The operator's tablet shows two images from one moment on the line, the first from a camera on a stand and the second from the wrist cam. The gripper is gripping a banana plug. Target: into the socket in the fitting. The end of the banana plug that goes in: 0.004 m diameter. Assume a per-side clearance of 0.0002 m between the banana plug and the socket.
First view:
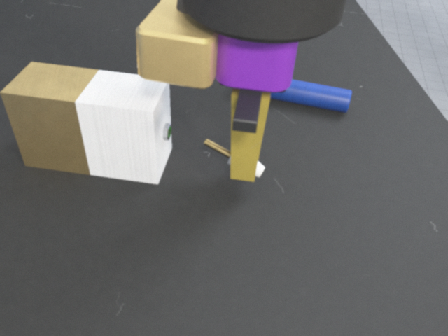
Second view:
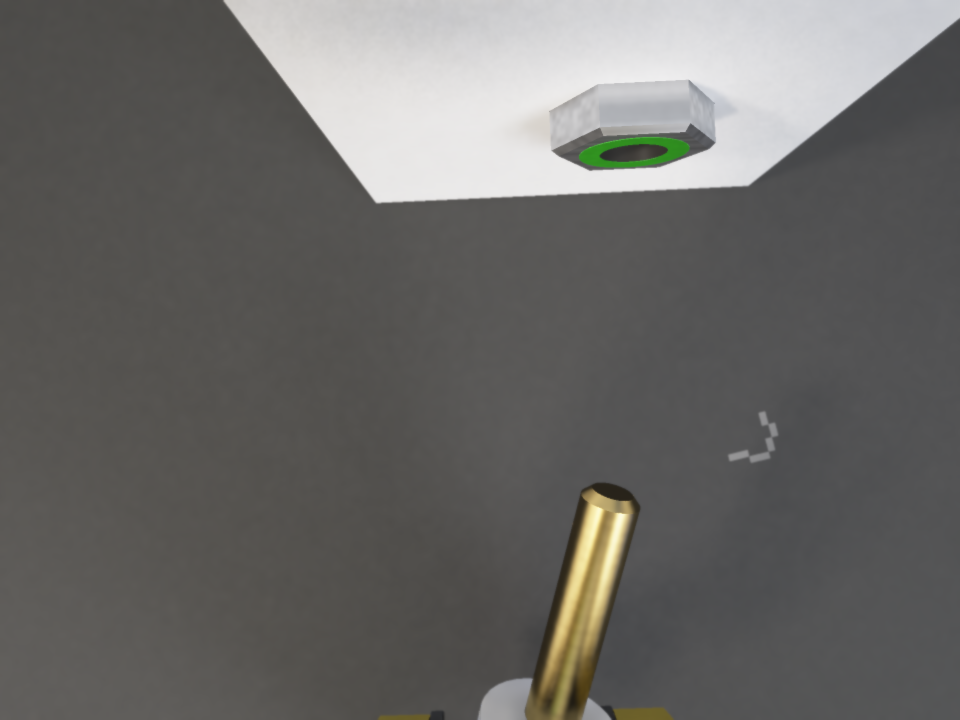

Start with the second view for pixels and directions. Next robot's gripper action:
Tilt the banana plug's tail end 17 deg right and 13 deg closer to the camera, pivoting on its tip. Move the banana plug 2.3 mm right and 1.6 mm closer to the camera. Then slide it straight in.
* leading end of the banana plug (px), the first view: [204, 141]
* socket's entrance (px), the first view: [169, 132]
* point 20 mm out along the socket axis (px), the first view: [202, 136]
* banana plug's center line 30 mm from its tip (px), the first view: [249, 165]
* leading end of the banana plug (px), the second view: [612, 491]
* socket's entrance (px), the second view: [633, 152]
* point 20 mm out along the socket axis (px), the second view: [647, 467]
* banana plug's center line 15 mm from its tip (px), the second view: [560, 688]
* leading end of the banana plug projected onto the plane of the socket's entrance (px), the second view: [598, 162]
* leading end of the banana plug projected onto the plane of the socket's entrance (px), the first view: [169, 136]
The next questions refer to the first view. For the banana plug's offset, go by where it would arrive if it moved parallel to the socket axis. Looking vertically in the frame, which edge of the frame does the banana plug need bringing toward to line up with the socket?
The top edge
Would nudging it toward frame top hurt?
No
